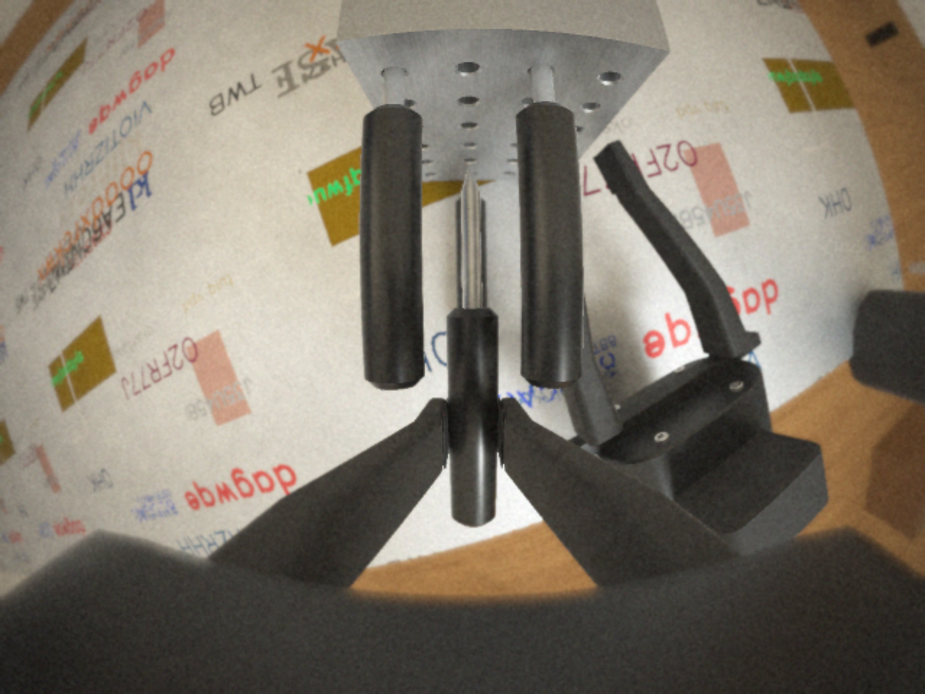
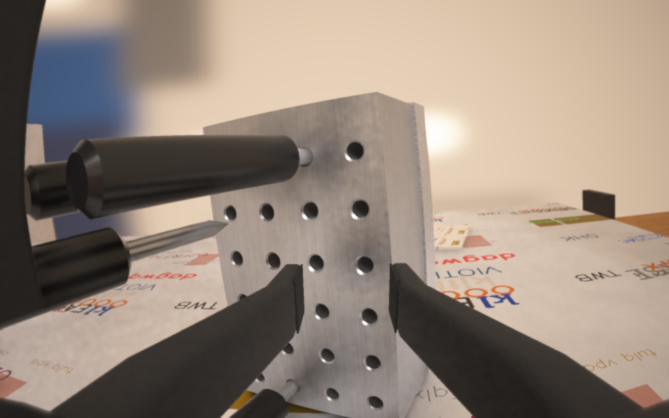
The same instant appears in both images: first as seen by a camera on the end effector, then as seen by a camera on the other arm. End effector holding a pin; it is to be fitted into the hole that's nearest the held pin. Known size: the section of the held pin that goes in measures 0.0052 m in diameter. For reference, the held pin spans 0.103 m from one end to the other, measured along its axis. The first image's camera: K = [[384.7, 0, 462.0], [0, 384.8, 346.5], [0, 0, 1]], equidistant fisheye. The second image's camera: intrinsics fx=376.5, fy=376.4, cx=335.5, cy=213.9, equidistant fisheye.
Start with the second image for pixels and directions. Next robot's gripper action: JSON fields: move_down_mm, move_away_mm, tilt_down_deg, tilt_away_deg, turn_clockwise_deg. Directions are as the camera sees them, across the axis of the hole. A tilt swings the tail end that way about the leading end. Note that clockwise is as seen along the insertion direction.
{"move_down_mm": -0.1, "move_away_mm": 0.0, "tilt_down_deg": 0, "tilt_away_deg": 0, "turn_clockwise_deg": 0}
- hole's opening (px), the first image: (468, 101)
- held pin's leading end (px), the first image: (470, 166)
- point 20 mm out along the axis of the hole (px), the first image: (469, 164)
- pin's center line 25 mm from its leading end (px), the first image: (471, 256)
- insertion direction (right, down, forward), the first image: [-0.01, -0.99, -0.14]
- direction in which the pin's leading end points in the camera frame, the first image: [-0.01, -0.99, -0.14]
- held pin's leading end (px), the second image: (227, 223)
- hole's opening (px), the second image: (266, 212)
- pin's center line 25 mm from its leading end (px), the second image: (163, 241)
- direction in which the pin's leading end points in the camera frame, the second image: [0.45, -0.17, 0.88]
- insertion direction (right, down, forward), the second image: [0.45, -0.17, 0.88]
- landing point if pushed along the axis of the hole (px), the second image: (266, 212)
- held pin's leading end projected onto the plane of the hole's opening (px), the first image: (468, 101)
